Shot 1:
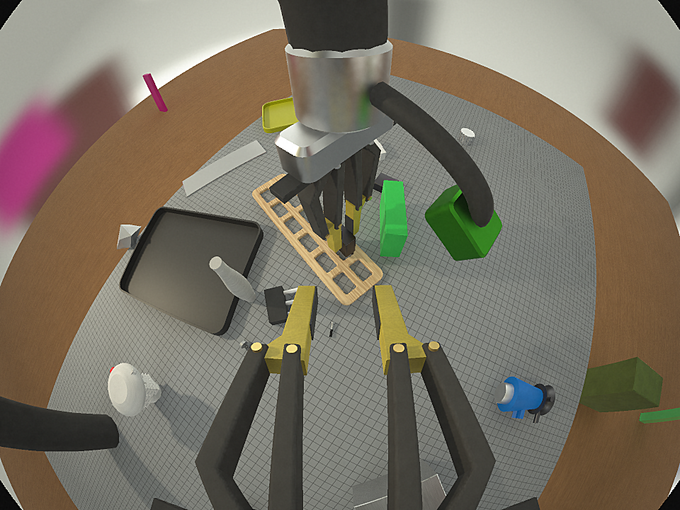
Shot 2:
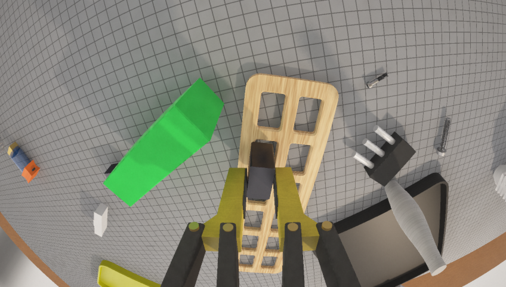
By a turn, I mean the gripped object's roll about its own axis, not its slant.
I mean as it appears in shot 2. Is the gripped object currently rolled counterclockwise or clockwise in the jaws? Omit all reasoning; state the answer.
clockwise
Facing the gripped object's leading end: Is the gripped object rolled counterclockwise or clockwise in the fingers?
counterclockwise
